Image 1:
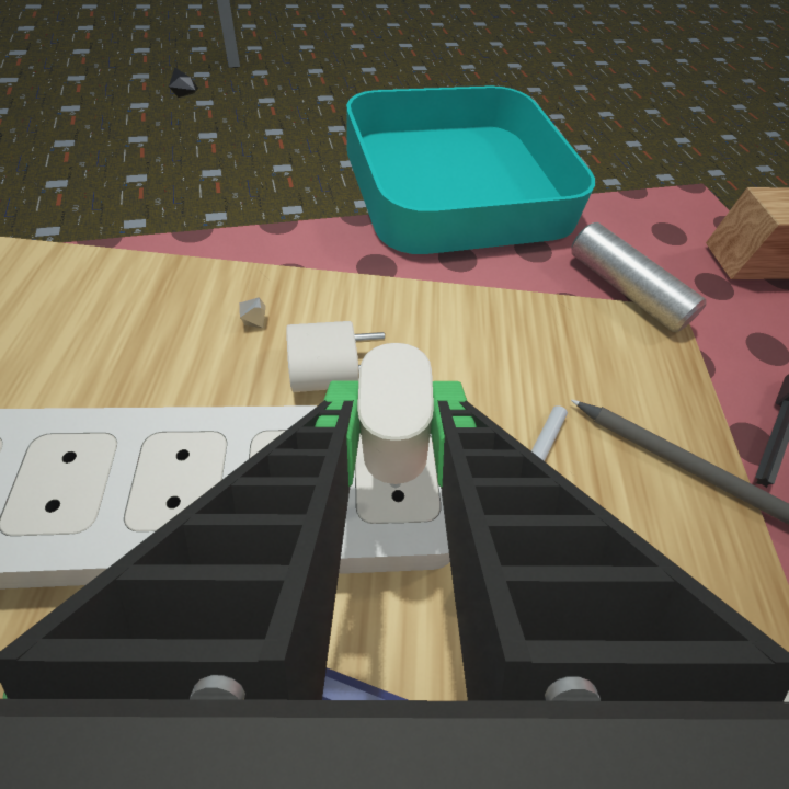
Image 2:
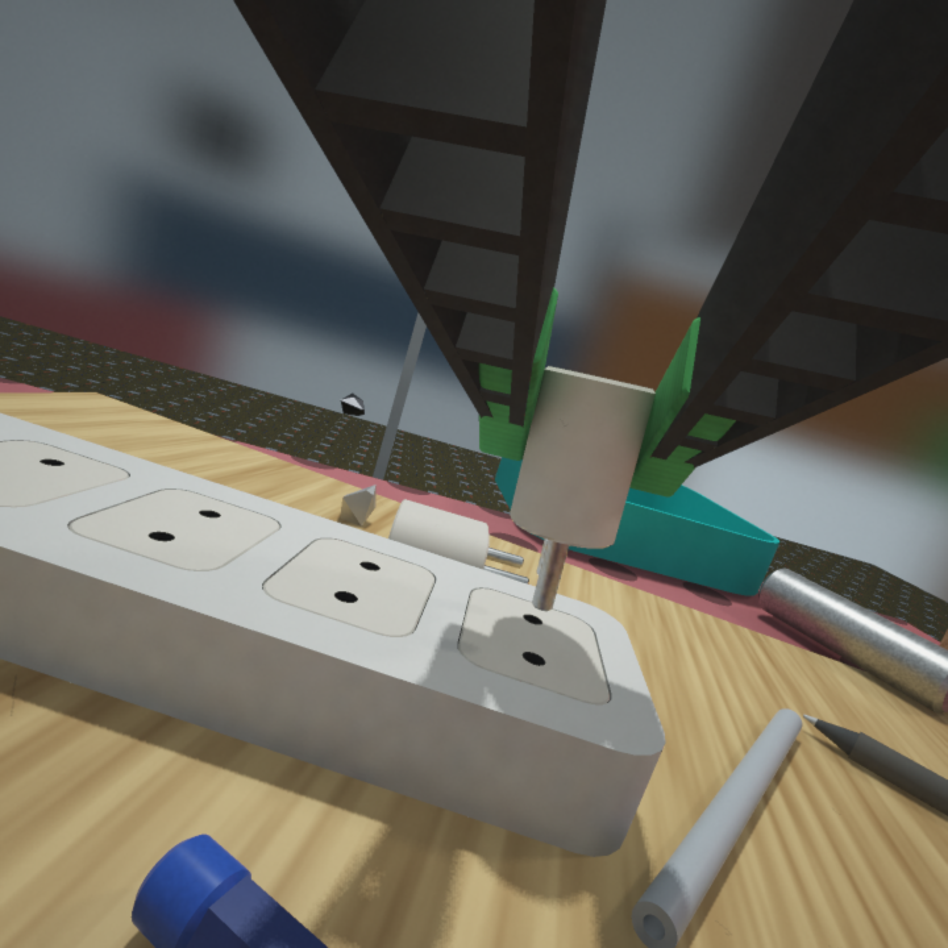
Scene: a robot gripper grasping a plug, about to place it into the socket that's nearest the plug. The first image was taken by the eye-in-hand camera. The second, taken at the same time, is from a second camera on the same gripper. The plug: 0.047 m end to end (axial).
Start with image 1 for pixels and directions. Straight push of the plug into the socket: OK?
Not yet. Tilt the plug's rear end 5 deg right, pivoting on its tip. Turn it 4 deg counterclockwise, as seen from its rear end. Move the plug 1 mm right. Then push it straight in.
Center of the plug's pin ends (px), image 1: (395, 459)
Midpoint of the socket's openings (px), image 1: (396, 472)
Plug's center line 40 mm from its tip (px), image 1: (395, 400)
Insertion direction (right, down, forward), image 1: [-0.08, 0.56, 0.83]
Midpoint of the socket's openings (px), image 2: (533, 637)
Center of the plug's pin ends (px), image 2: (543, 590)
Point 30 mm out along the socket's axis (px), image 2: (577, 512)
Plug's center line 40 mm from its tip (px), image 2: (589, 411)
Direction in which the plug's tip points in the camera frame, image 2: [-0.21, 0.96, 0.20]
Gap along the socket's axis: 11 mm
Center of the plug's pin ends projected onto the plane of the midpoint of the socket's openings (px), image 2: (527, 634)
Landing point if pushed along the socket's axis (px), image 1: (393, 471)
